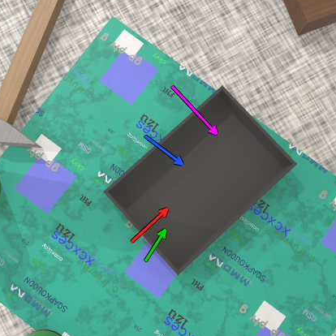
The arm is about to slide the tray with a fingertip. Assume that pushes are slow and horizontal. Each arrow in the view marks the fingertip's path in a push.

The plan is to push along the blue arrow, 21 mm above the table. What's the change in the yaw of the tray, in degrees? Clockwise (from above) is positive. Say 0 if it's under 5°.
0
